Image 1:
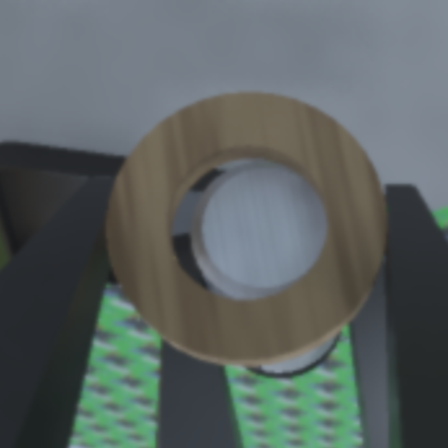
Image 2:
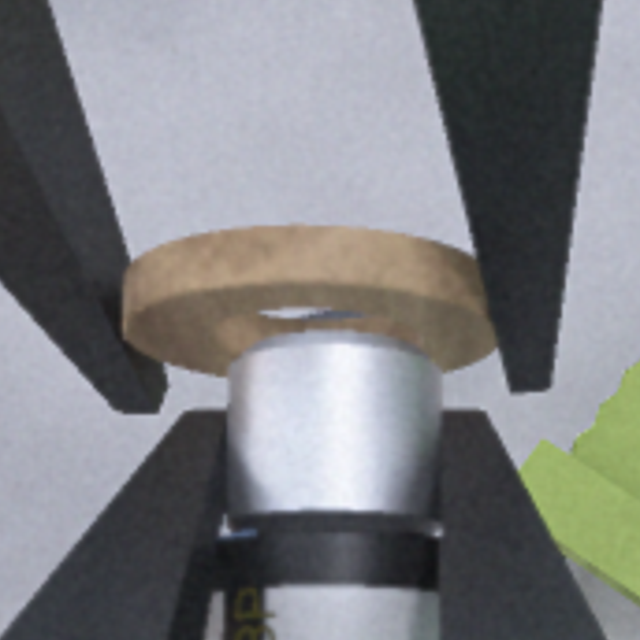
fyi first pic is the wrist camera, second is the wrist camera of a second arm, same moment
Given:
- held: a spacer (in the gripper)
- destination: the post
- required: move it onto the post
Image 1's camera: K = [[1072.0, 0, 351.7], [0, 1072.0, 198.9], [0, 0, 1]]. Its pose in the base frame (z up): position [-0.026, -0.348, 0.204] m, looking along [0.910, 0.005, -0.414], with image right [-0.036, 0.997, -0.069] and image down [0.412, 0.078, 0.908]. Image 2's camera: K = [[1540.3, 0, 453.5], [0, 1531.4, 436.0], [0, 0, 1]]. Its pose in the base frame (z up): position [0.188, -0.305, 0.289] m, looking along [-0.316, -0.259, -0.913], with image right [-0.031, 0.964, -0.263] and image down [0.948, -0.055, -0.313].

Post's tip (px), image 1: [264, 226]
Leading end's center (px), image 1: [250, 231]
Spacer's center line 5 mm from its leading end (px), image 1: [247, 222]
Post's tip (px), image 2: [336, 354]
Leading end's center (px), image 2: [314, 340]
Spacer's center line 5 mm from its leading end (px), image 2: [315, 296]
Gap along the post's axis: 1.4 mm
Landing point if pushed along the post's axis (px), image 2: [314, 352]
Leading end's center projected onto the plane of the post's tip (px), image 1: [250, 234]
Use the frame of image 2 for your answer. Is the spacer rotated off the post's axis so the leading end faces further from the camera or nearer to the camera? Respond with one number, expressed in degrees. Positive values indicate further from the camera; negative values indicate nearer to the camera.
0
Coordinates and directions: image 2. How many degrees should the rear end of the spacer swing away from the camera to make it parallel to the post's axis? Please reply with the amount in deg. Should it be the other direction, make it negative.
0
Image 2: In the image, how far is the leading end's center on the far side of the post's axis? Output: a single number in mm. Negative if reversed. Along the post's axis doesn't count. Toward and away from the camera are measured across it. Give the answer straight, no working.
-0.6
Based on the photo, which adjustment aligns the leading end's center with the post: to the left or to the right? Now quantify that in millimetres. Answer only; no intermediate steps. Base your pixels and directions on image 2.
Right, 2.4 mm
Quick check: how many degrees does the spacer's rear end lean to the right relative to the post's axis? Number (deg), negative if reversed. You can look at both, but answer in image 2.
0
